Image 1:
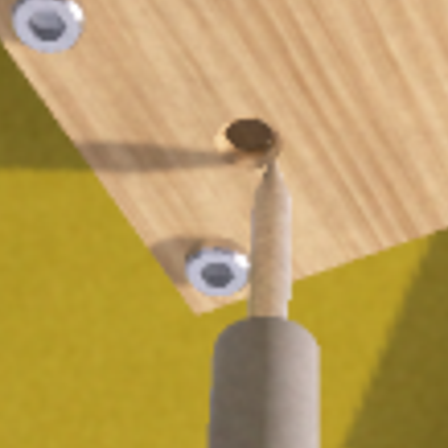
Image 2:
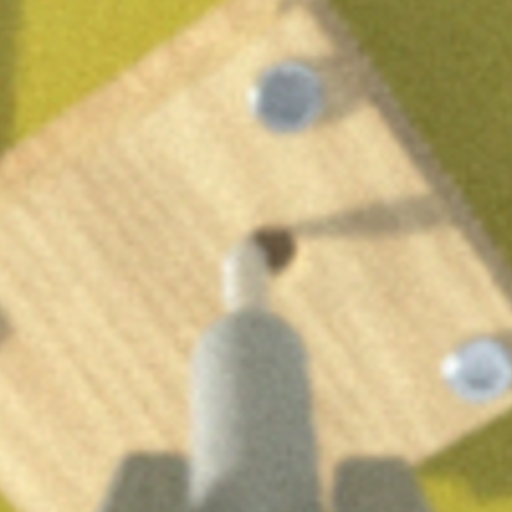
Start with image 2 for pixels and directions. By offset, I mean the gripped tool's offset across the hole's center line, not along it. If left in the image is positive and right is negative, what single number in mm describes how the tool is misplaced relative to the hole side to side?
+2.4 mm
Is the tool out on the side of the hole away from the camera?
No
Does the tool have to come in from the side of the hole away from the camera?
No
